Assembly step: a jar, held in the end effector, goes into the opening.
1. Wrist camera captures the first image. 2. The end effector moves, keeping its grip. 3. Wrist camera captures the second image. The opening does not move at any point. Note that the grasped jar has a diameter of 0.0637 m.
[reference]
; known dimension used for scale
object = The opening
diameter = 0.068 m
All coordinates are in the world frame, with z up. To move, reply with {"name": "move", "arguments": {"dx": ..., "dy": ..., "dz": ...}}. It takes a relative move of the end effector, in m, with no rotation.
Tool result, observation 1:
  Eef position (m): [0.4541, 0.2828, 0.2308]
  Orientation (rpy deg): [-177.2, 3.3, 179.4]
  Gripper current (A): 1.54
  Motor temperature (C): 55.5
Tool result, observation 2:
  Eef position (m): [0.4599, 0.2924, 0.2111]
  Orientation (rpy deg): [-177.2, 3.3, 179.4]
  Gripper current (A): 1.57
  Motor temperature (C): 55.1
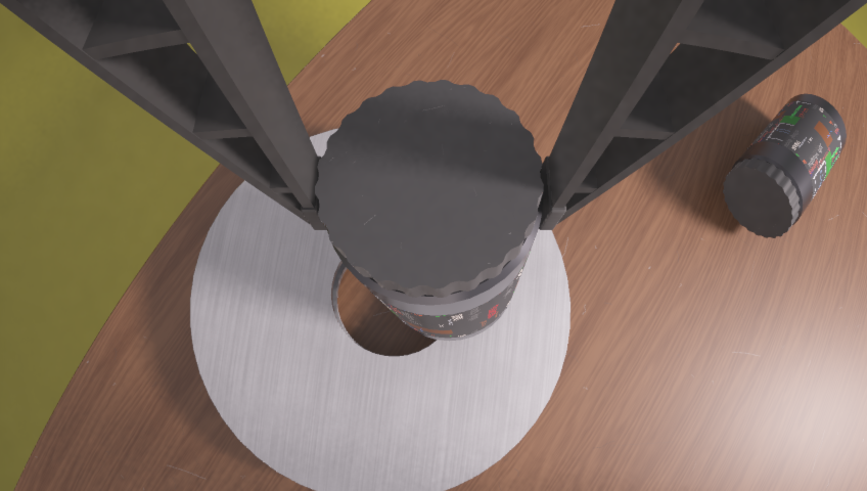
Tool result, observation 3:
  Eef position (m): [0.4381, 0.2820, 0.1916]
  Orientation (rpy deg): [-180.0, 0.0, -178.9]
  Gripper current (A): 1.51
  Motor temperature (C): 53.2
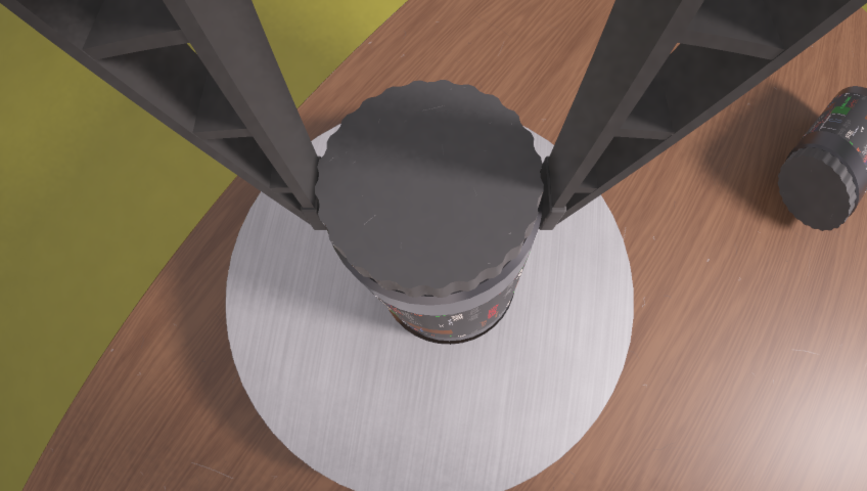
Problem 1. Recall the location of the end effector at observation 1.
[0.4541, 0.2828, 0.2308]
